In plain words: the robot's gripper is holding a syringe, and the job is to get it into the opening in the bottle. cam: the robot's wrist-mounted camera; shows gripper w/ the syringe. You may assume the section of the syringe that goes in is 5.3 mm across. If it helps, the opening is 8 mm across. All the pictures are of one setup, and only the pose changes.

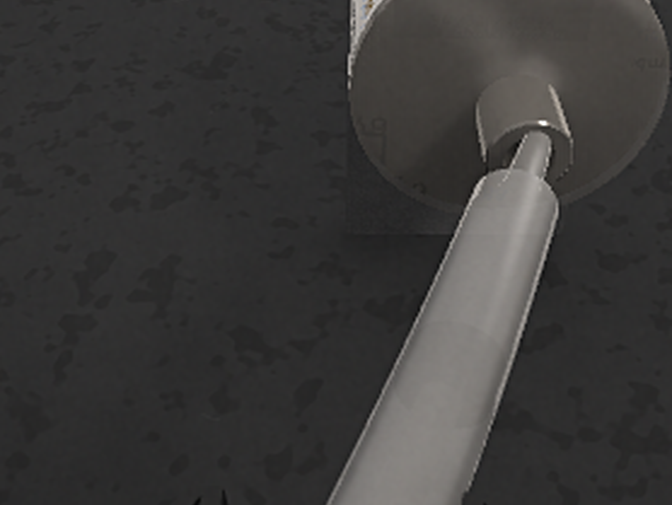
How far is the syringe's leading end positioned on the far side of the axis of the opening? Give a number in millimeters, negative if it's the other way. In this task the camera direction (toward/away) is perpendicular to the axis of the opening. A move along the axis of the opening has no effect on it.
-4.2
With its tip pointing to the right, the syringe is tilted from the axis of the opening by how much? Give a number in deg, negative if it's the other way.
19
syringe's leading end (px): (537, 143)
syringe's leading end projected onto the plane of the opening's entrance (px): (534, 135)

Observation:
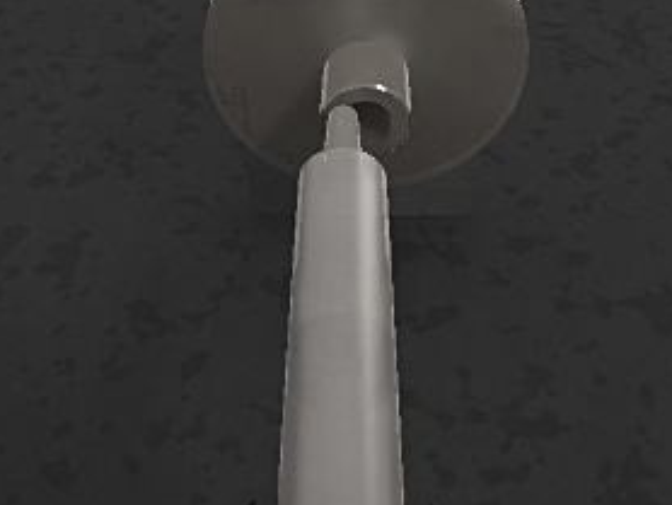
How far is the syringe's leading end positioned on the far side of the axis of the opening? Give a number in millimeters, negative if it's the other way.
-2.4
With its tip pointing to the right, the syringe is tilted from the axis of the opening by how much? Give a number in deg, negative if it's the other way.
-1
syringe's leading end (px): (343, 117)
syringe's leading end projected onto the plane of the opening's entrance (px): (343, 110)

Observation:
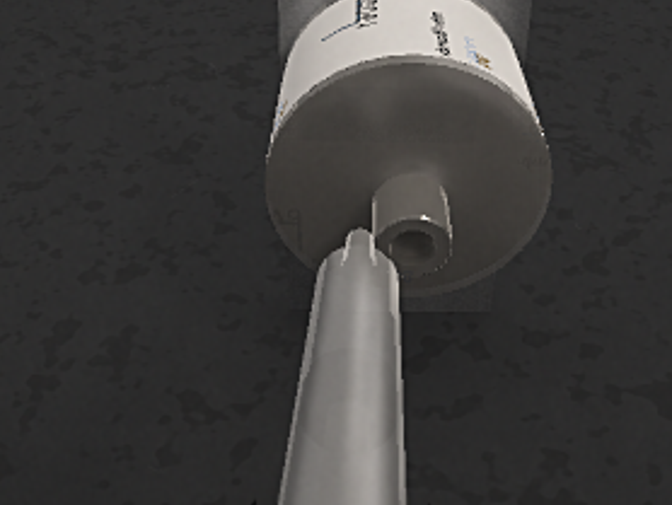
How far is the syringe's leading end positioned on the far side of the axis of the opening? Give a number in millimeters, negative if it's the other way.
-8.6
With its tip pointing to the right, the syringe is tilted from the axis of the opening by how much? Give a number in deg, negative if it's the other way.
0
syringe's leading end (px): (360, 241)
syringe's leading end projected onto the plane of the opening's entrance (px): (360, 209)

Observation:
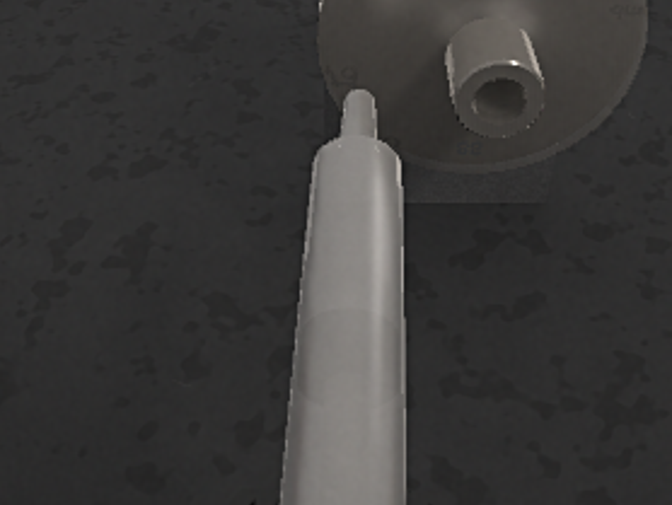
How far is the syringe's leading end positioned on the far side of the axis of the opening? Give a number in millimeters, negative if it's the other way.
-3.0
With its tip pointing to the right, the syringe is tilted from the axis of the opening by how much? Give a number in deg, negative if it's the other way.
1
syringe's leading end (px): (359, 101)
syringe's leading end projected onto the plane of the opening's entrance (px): (359, 100)

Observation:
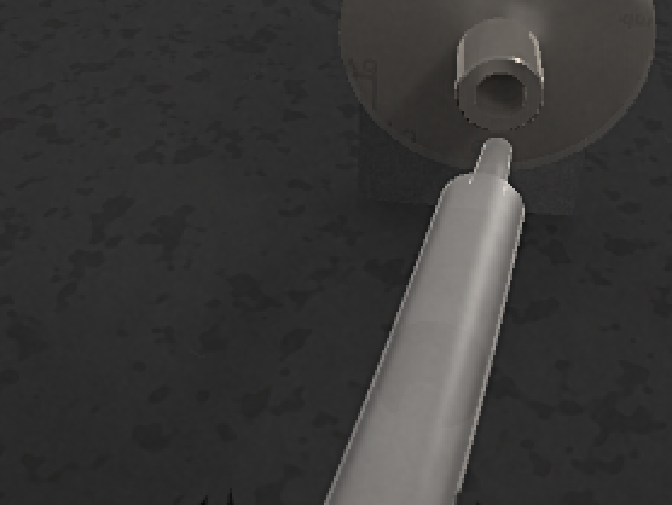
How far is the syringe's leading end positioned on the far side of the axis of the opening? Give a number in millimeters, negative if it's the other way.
4.0
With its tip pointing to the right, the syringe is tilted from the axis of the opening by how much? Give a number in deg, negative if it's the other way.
9
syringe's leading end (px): (497, 149)
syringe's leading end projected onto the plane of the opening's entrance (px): (496, 118)

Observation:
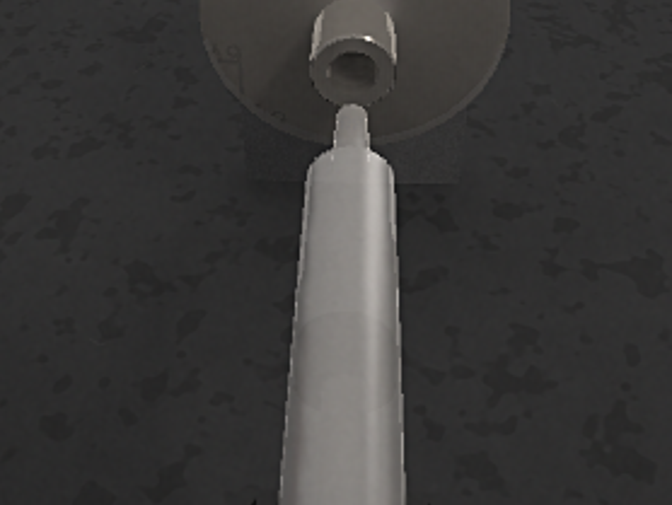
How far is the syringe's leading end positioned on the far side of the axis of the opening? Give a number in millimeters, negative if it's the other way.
0.0
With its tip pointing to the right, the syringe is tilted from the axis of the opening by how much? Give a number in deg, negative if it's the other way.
0
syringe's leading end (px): (352, 116)
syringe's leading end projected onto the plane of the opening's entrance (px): (353, 73)

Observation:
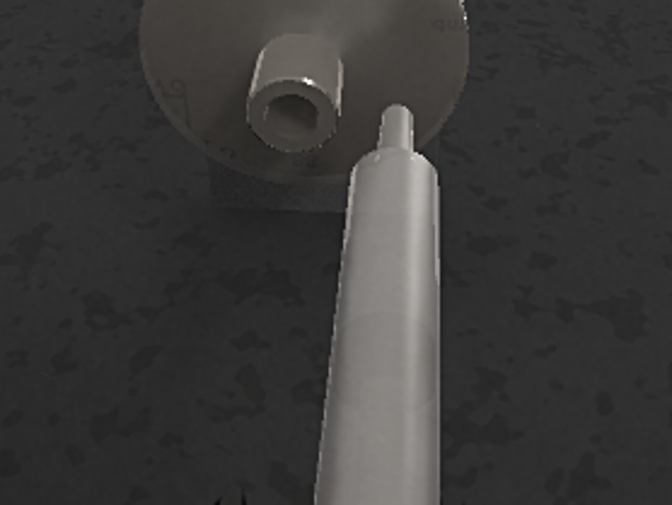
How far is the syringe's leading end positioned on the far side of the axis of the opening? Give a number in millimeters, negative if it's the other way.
-1.4
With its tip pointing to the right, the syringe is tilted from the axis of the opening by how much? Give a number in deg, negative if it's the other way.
2
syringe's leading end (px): (397, 117)
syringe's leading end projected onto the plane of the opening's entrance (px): (397, 116)

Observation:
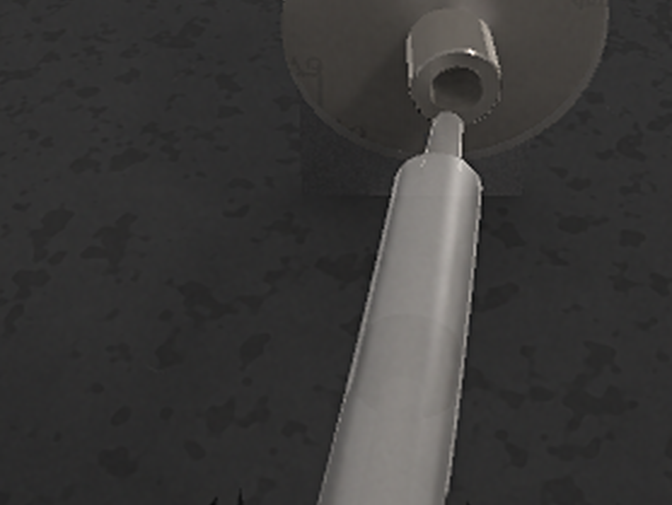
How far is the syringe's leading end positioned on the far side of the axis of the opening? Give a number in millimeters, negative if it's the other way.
2.8
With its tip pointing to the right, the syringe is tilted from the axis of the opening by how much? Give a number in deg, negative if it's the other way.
9
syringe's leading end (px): (448, 124)
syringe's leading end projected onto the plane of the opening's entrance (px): (445, 107)
